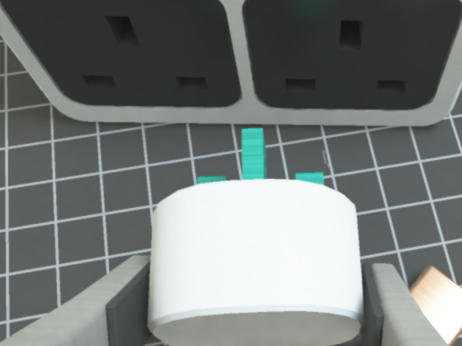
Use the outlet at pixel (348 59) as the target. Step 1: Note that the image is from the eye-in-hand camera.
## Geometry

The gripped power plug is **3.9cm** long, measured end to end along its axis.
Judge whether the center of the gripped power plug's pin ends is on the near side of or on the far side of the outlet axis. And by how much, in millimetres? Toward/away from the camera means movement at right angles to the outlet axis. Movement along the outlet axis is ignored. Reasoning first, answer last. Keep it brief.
Leading end at x=257, y=156, outlet at x=348, y=59
Gap along the axis ≈ 24.2 mm
Pushed straight in, it lands at x=262, y=63
Its miss has a component of 6.1 px to the far side
Scale that way ≈ 2.96 px/mm
Offset = 6.1 / 2.96 = 2.1 mm
Final answer: 2.1 mm to the far side
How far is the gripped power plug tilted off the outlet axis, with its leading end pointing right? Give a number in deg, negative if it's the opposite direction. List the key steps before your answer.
Leading end at x=257, y=156
30 mm back along its center line: x=260, y=291
If it were straight, that would be at x=251, y=291
The difference has a component of 8.5 px right
At about 5.14 px/mm, that's 8.5 / 5.14 = 1.7 mm
Its tail end leans asin(1.7 / 30) = 3° that way, so its leading end points left
Final answer: -3
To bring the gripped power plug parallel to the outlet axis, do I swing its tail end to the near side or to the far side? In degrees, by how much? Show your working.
If it were straight, the gripped power plug would be seen about 60° from end-on
It's seen about 60° from end-on
Its tail end leans 60 - 60 = 0°
Final answer: 0 deg
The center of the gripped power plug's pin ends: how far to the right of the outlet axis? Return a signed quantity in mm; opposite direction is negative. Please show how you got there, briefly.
Leading end at x=257, y=156, outlet at x=348, y=59
Gap along the axis ≈ 24.2 mm
Pushed straight in, it lands at x=262, y=63
Its miss has a component of 86.5 px left
Scale that way ≈ 4.4 px/mm
Offset = 86.5 / 4.4 = 19.7 mm
Final answer: -19.7
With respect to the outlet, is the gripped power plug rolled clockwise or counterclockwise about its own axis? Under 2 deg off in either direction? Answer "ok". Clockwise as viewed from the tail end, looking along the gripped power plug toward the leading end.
ok
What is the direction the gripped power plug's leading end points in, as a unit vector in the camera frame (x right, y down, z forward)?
[-0.05, -0.94, 0.32]
